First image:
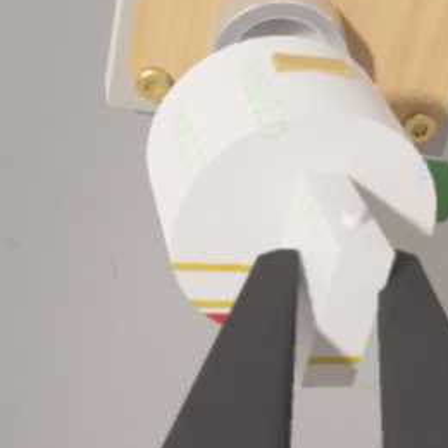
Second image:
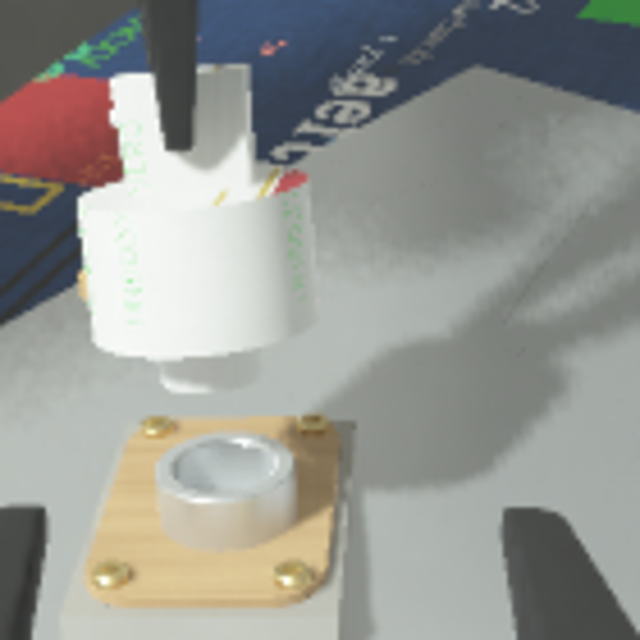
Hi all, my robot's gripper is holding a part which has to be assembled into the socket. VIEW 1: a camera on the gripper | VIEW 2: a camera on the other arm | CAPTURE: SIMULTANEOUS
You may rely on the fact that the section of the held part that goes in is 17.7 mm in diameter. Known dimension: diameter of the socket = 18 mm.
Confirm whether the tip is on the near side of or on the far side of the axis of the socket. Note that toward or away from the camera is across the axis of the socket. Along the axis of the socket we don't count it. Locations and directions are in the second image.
Near side
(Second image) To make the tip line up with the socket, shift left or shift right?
Right
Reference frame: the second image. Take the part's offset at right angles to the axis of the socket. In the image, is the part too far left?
Yes
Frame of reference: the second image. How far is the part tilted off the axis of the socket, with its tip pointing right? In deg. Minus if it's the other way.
1
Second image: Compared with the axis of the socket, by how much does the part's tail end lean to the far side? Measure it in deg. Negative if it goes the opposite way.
10
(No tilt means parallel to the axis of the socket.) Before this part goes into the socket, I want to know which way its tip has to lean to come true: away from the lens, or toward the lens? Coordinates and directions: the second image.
Away from the lens
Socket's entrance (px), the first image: [280, 65]
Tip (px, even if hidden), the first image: [256, 117]
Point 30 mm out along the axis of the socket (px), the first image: [291, 154]
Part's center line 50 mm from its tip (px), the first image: [340, 307]
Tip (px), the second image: [212, 378]
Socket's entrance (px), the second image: [224, 464]
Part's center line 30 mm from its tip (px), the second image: [194, 206]
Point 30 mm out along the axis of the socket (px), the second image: [210, 312]
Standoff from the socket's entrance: 20 mm
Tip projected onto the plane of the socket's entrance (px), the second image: [222, 479]
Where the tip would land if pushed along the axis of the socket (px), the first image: [251, 61]
